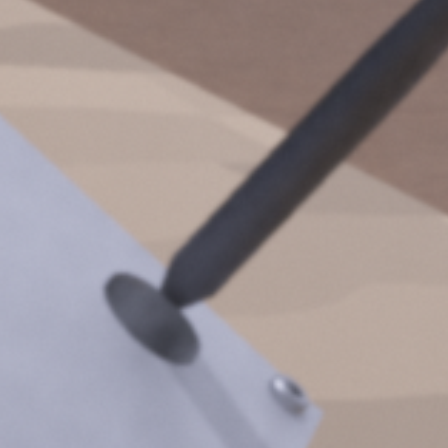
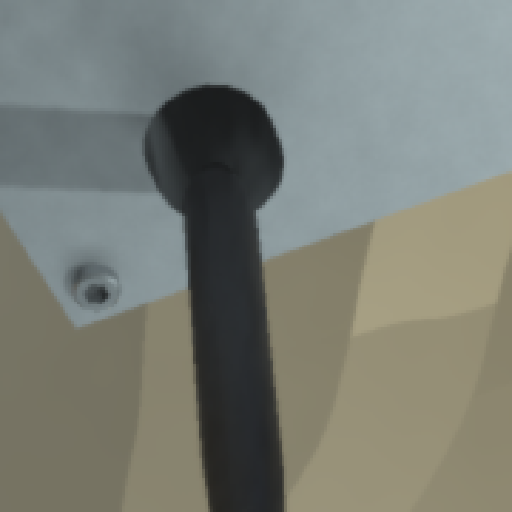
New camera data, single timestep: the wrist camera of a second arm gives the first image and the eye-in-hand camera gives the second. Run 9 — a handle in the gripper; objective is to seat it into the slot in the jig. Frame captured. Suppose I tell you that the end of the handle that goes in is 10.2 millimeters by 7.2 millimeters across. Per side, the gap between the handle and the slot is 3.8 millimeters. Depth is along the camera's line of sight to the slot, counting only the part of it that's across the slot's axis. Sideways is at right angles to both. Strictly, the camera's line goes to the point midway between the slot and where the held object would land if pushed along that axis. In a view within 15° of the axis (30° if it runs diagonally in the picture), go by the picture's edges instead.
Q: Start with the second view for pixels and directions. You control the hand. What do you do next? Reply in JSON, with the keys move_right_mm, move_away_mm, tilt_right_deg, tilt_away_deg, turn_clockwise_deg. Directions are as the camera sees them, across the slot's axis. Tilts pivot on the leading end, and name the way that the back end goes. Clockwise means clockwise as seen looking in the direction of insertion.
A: {"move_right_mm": 0.0, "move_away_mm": -0.1, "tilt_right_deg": 0, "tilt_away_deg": 0, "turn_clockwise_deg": 0}
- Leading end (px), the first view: (175, 294)
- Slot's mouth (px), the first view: (152, 318)
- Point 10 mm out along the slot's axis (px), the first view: (204, 263)
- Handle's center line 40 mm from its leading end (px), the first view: (394, 64)
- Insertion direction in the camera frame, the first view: [-0.61, 0.69, 0.38]
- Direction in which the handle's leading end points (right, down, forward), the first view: [-0.61, 0.69, 0.39]
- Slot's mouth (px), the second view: (214, 157)
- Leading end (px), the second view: (217, 186)
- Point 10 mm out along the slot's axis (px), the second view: (220, 222)
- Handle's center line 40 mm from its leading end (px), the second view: (244, 474)
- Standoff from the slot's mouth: 0.0043 m
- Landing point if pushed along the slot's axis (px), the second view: (215, 158)
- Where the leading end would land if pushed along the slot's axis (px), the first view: (153, 317)
